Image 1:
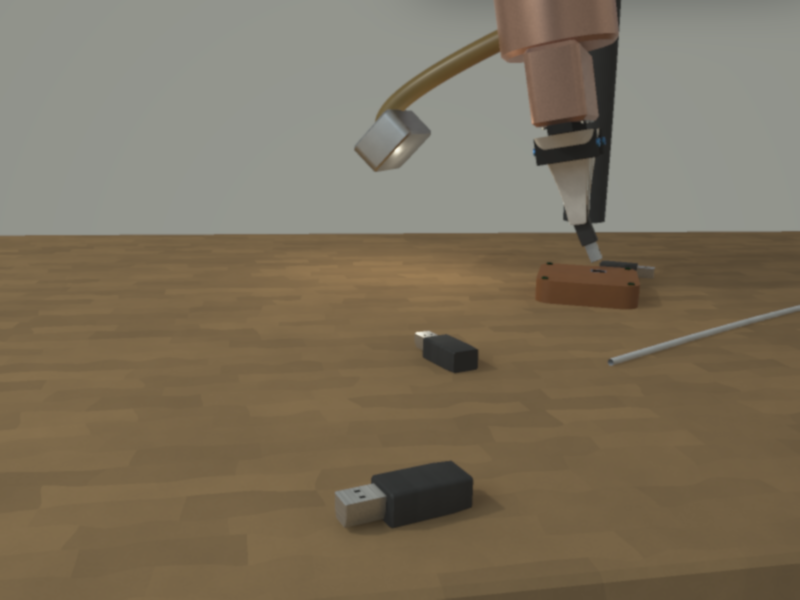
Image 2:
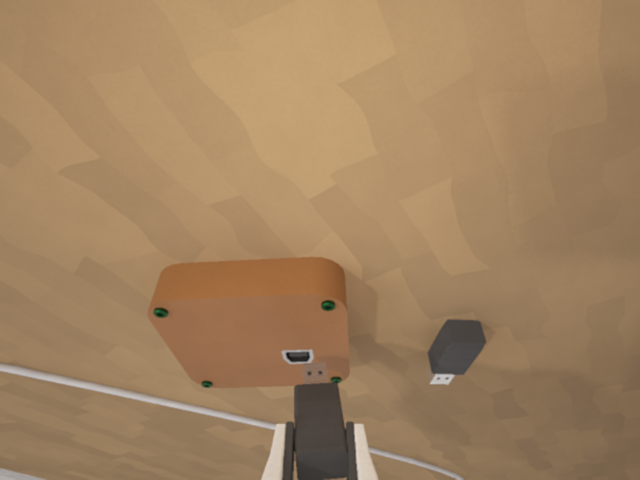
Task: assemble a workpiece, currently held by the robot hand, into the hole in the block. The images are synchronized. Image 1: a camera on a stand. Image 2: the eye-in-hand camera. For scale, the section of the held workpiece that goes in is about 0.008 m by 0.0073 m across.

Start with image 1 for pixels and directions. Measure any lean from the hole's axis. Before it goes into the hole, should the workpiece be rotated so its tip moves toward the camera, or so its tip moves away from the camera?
It should be rotated so its tip moves away from the camera.
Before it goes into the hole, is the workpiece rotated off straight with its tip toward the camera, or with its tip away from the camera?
It's rotated with its tip toward the camera.
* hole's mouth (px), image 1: [598, 271]
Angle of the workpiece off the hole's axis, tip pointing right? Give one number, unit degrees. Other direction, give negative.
25.9
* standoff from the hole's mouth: 6.1 mm
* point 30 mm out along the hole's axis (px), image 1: [602, 225]
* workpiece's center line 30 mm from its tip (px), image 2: [320, 441]
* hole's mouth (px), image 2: [298, 356]
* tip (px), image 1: [597, 260]
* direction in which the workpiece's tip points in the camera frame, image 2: [-0.07, -0.35, 0.93]
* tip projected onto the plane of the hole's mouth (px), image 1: [596, 269]
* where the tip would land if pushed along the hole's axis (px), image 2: [314, 354]
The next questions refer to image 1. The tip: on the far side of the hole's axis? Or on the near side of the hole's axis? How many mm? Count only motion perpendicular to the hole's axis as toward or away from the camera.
far side, 5.8 mm
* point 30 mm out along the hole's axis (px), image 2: [294, 447]
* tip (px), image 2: [314, 370]
